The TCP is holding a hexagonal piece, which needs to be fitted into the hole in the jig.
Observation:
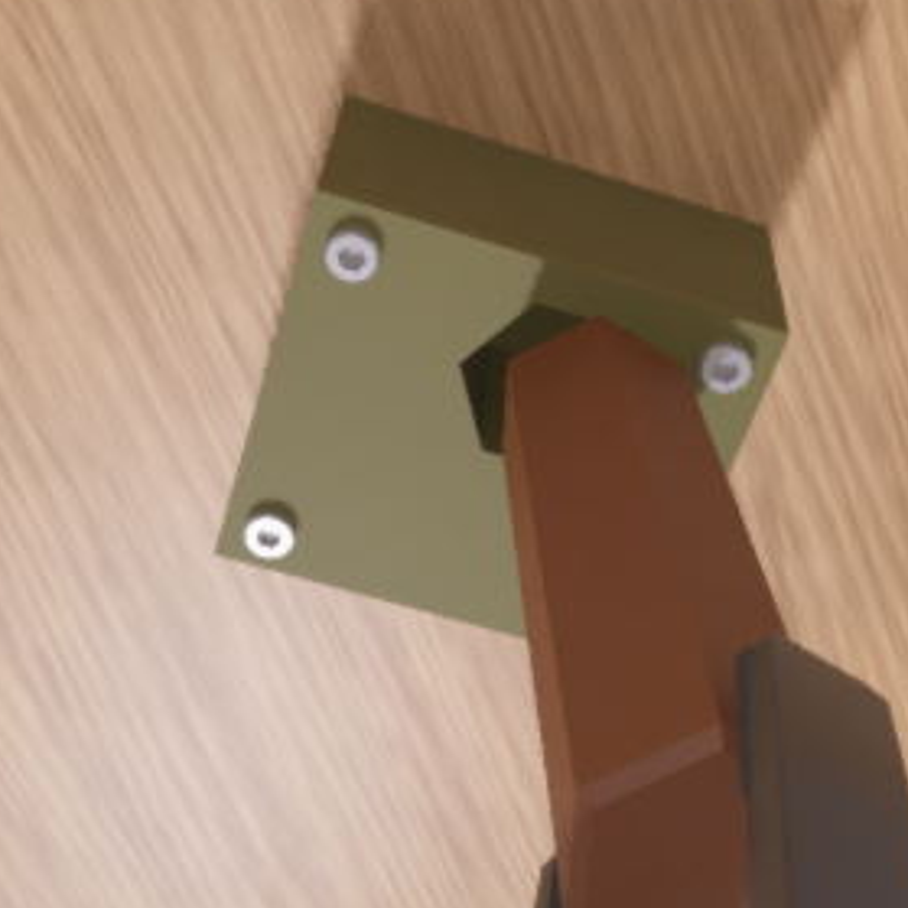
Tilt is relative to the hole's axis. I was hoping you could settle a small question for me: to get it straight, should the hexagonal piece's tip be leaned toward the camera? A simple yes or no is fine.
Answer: Yes
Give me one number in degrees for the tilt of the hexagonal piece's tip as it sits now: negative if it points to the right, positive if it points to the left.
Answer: +5°
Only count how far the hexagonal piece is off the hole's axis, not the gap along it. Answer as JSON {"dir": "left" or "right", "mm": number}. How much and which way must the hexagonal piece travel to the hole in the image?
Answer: {"dir": "left", "mm": 3.9}
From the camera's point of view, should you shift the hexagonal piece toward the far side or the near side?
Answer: The near side
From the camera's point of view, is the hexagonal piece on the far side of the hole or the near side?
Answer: The far side
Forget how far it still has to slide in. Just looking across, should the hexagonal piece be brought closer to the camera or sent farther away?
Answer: closer
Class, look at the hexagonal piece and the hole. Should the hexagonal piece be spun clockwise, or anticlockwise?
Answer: anticlockwise
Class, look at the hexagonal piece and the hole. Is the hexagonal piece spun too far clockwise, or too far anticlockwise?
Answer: clockwise
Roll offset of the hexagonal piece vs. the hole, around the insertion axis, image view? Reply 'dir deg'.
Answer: cw 16
